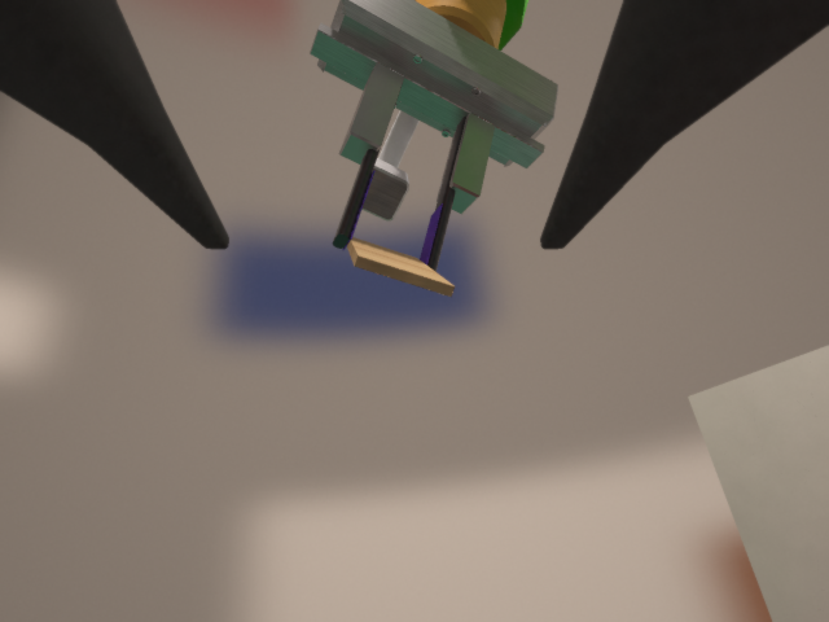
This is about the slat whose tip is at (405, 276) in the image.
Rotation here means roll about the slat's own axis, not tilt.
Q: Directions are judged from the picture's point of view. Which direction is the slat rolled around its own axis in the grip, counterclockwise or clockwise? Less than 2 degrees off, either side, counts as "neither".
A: counterclockwise
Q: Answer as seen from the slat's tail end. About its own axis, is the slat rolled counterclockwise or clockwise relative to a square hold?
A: clockwise
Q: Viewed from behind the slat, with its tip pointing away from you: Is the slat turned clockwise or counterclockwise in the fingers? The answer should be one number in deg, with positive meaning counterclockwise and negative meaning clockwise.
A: -6
